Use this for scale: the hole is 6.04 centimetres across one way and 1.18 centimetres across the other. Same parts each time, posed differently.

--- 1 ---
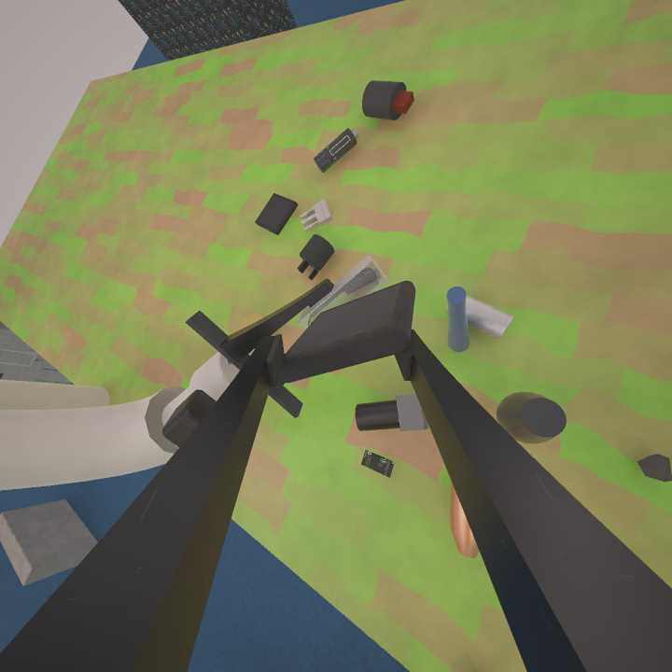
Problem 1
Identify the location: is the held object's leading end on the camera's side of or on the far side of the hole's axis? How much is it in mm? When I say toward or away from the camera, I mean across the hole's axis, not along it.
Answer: camera's side, 9.1 mm

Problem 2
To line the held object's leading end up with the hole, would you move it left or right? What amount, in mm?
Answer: left, 13.5 mm

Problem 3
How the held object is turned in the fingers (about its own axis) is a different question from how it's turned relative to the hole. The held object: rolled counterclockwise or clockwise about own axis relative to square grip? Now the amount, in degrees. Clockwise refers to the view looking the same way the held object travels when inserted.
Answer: counterclockwise, 23.7 degrees

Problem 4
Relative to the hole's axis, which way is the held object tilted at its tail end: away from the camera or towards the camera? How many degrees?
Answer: away, 1.0 degrees

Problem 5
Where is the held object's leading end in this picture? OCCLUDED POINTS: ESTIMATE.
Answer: (364, 305)

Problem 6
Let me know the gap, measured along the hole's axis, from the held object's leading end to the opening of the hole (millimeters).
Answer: 35.1 mm

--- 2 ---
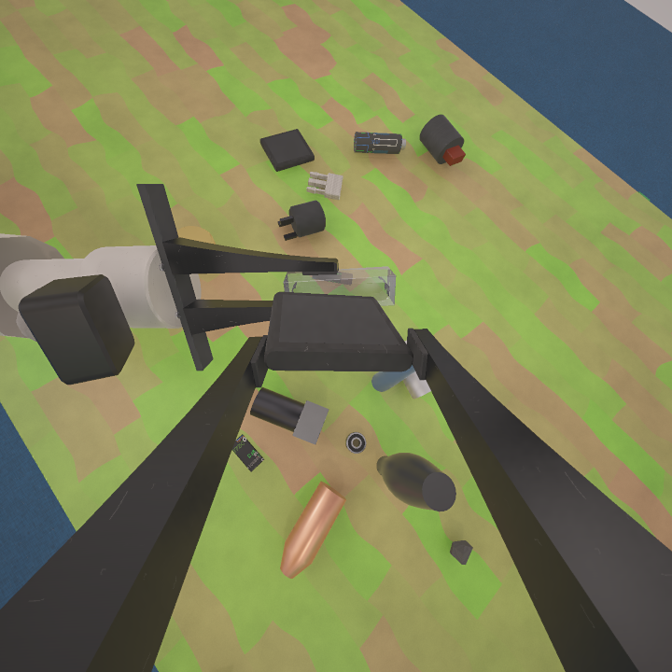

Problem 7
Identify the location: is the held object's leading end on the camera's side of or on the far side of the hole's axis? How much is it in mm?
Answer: camera's side, 1.1 mm

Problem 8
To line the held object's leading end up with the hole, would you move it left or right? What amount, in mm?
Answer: right, 8.8 mm

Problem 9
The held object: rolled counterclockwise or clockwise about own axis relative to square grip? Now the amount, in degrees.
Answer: clockwise, 8.7 degrees

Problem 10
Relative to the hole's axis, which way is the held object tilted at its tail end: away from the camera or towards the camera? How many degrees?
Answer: away, 2.4 degrees

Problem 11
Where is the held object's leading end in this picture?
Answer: (326, 302)

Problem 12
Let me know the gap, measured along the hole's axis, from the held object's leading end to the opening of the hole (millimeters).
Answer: 13.3 mm

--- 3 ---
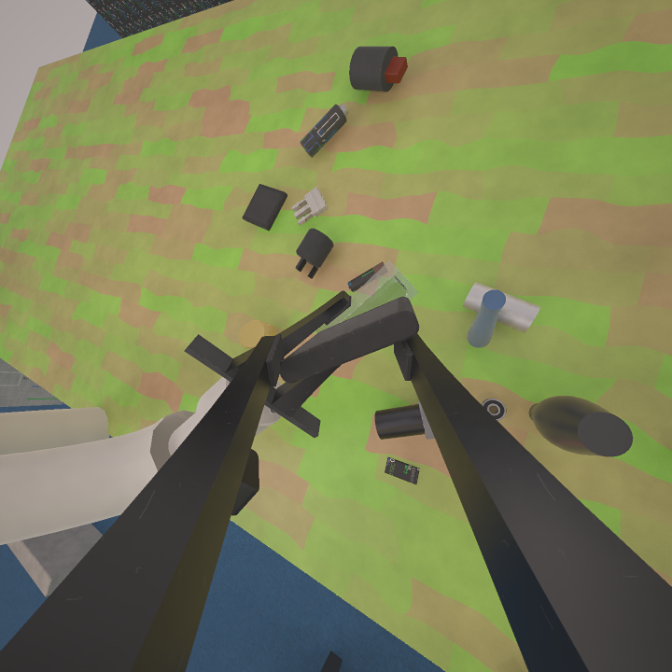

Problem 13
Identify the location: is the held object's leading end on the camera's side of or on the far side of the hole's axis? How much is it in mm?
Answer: camera's side, 2.1 mm

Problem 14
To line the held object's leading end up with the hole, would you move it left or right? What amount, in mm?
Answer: right, 1.9 mm

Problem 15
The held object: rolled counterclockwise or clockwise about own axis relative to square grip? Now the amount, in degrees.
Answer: counterclockwise, 22.2 degrees

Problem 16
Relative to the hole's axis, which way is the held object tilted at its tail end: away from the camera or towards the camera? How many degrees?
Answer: towards, 18.7 degrees

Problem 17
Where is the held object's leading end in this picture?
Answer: (362, 322)

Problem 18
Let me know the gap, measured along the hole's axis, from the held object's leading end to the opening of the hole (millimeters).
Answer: 6.2 mm

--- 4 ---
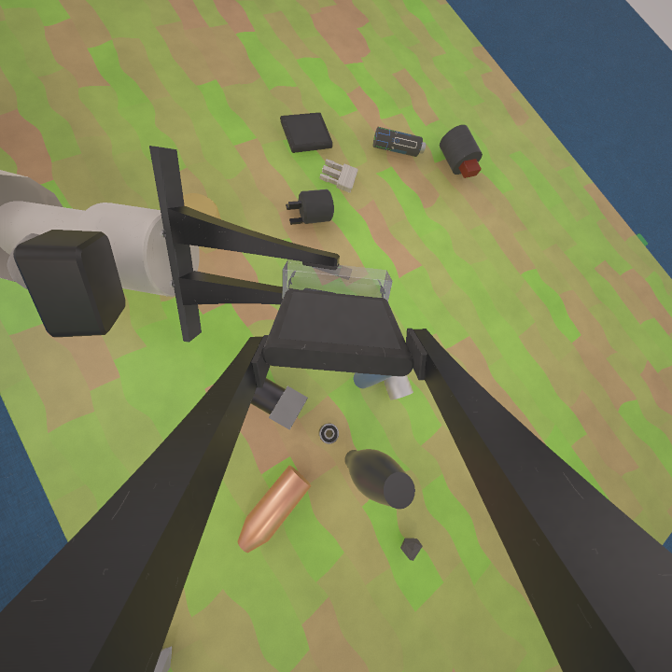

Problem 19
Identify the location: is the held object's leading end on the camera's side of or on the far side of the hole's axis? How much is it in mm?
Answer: 0.0 mm

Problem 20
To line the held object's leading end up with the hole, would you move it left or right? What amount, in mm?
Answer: left, 0.1 mm

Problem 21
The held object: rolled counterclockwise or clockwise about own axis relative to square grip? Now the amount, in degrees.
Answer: clockwise, 8.9 degrees

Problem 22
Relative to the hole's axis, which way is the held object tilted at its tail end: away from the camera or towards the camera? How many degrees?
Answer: 0.0 degrees

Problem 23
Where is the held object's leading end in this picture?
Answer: (336, 301)

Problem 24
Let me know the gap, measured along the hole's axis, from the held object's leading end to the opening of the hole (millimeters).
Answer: 18.3 mm

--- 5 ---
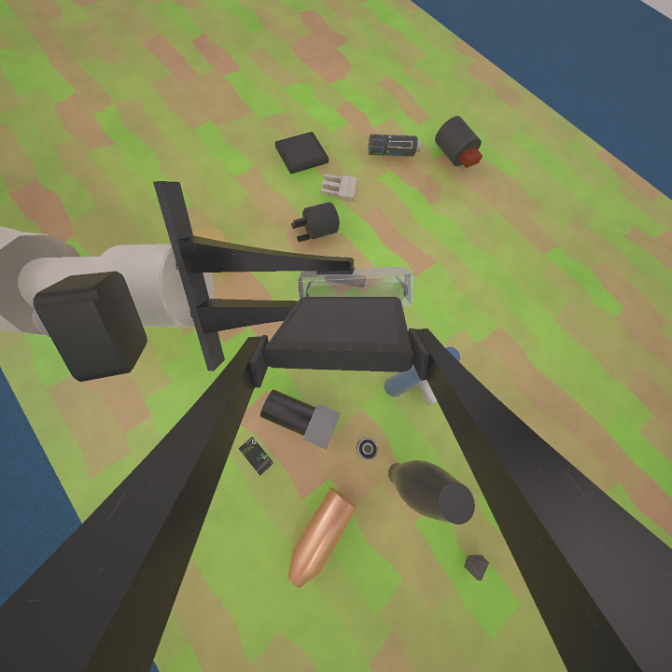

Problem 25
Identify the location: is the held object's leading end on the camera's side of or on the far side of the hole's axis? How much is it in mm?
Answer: far side, 2.5 mm

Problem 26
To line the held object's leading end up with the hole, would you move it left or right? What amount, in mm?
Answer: right, 5.3 mm

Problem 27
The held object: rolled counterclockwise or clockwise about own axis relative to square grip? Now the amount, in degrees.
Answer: 0.0 degrees

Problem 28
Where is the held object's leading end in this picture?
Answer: (348, 305)

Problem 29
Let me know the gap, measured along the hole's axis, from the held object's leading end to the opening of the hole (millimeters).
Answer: 8.4 mm
